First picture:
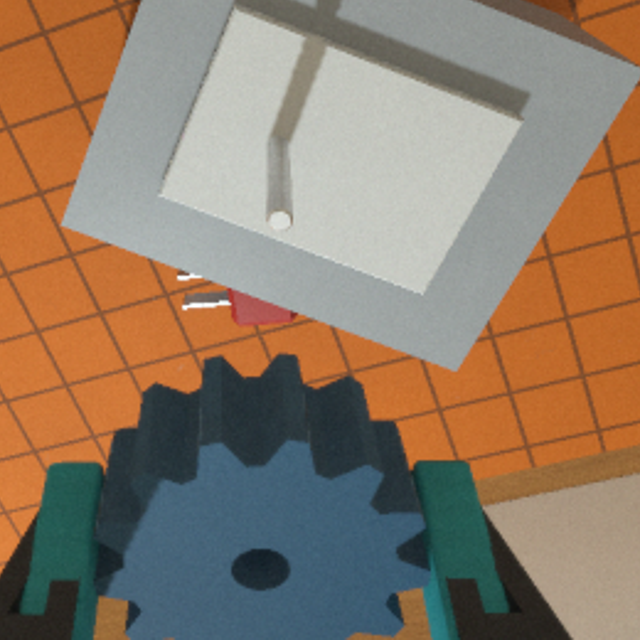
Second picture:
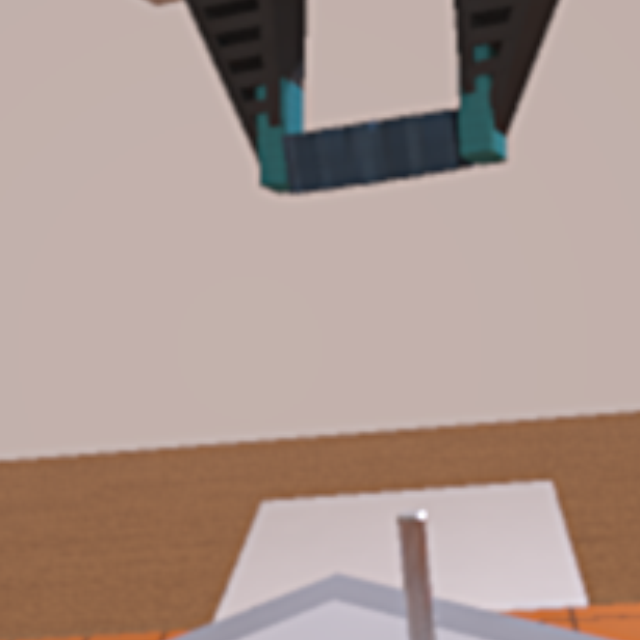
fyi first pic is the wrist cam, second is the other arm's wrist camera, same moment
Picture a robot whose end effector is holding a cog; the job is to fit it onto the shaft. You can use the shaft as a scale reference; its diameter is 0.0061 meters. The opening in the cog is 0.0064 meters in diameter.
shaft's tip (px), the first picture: (279, 221)
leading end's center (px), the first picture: (256, 471)
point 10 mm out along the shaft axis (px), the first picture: (280, 246)
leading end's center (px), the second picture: (381, 181)
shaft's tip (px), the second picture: (410, 512)
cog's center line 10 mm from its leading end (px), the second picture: (374, 130)
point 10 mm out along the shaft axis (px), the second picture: (406, 467)
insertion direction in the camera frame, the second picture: [0.11, 0.98, 0.16]
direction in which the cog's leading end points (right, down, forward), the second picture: [0.15, 0.98, 0.12]
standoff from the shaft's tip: 71.1 mm
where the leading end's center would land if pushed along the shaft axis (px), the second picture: (414, 525)
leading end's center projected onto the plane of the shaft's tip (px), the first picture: (262, 188)

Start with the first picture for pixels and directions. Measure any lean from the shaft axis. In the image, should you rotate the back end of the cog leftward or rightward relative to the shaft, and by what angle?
Leftward, 3.3°

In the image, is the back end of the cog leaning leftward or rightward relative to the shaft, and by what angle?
Rightward, 3.3°

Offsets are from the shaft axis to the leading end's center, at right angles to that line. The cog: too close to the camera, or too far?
Too close

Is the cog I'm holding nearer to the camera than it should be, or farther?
It's nearer than it should be.

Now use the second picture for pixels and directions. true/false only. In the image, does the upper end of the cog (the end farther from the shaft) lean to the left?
true

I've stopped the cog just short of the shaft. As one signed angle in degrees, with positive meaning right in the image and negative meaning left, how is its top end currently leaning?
-2.7°
